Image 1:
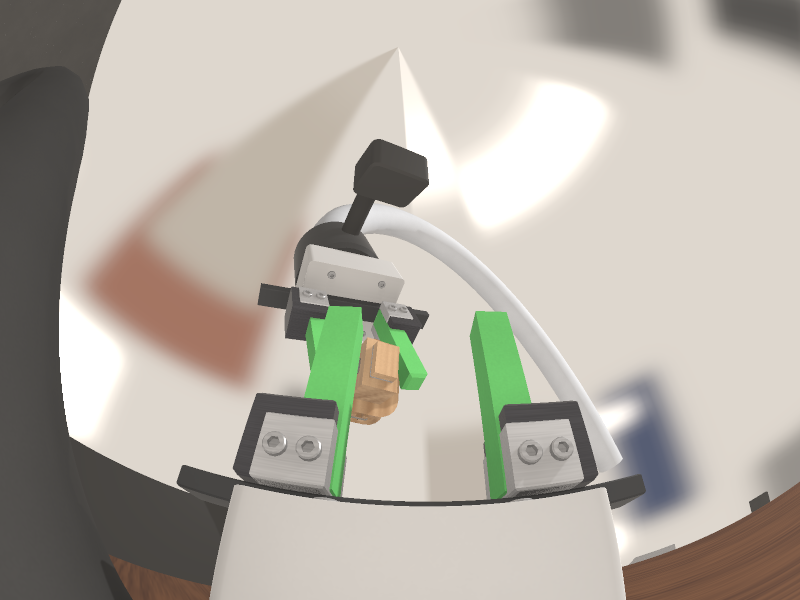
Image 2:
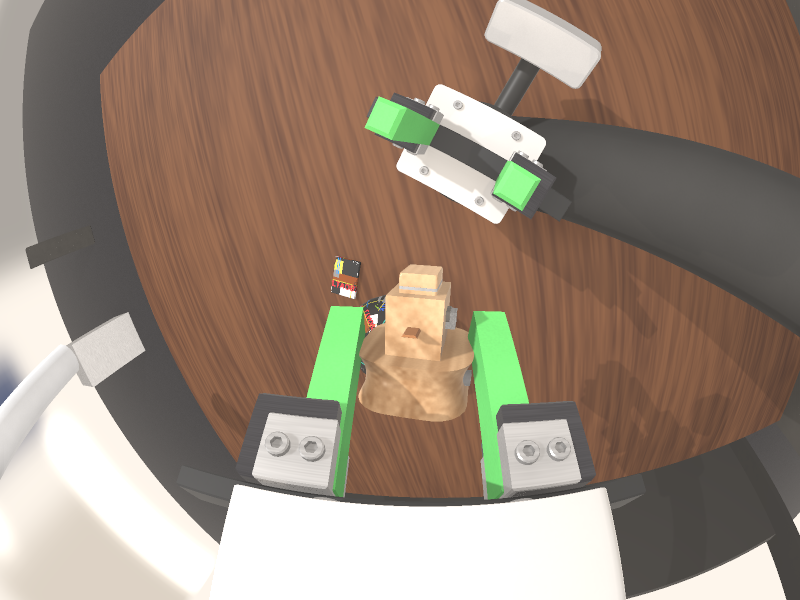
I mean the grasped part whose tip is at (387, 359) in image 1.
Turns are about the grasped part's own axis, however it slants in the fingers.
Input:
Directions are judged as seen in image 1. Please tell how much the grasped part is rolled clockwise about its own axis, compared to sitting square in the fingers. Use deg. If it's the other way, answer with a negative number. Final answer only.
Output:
12
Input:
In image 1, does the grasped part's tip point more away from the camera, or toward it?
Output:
toward
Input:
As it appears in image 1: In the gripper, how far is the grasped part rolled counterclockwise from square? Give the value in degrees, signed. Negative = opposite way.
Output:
-12
